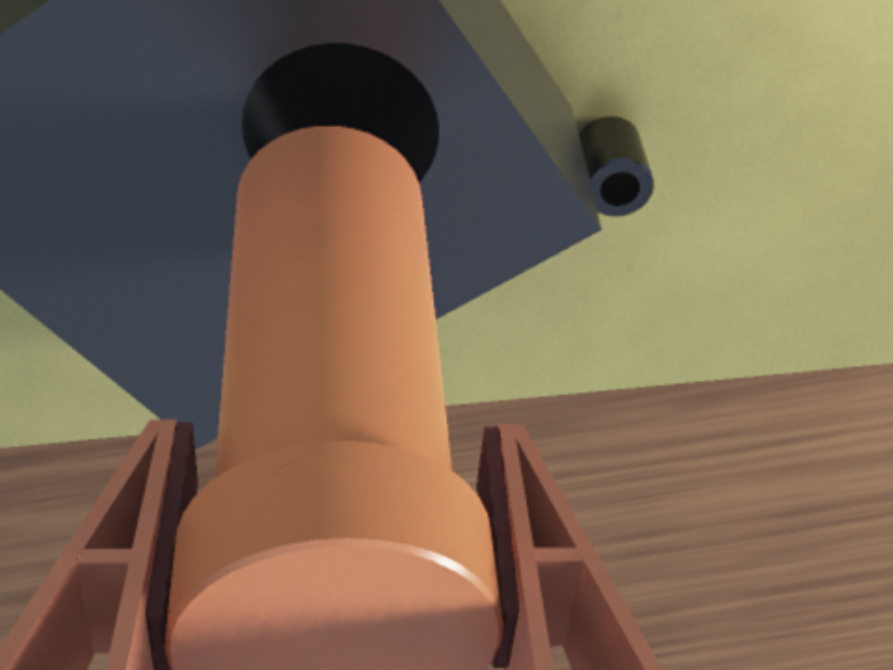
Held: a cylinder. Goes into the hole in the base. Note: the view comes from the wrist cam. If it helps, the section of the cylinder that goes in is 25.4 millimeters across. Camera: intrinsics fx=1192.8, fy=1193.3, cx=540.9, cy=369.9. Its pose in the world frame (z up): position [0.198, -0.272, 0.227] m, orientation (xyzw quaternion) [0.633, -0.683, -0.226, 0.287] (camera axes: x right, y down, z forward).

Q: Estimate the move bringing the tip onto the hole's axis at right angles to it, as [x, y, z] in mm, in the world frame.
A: [6.1, -2.4, 0.0]
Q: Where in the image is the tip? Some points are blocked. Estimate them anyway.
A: [330, 196]
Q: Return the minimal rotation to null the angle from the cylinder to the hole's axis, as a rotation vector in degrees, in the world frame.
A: [-2, 1, 0]
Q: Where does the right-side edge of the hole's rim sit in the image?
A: [438, 139]
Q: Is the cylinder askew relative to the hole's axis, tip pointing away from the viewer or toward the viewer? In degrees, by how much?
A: Toward, 0.8°
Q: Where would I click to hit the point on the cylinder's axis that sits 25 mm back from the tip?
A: [332, 311]
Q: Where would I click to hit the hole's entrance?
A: [341, 132]
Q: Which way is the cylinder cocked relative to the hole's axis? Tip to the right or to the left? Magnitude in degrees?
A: Left, 1.9°
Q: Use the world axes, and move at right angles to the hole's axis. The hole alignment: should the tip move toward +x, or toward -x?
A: +x
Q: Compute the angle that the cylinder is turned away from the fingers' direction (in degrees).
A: 2.0°
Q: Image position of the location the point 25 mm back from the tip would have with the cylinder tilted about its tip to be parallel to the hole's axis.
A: [325, 309]
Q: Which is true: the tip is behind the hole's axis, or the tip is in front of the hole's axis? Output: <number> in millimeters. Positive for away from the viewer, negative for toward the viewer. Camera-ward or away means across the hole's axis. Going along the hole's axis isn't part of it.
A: 6
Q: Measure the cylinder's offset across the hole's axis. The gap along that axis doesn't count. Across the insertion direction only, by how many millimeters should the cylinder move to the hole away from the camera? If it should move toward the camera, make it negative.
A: -6 mm
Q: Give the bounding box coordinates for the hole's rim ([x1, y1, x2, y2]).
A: [242, 43, 439, 213]
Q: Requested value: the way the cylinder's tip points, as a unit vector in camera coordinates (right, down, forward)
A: [-0.14, -0.68, 0.72]
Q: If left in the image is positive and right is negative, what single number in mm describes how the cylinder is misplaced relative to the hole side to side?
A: +1 mm
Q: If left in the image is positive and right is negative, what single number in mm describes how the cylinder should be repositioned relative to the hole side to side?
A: -1 mm
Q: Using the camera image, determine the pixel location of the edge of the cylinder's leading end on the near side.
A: [332, 131]
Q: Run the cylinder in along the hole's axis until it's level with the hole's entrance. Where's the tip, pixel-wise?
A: [331, 170]
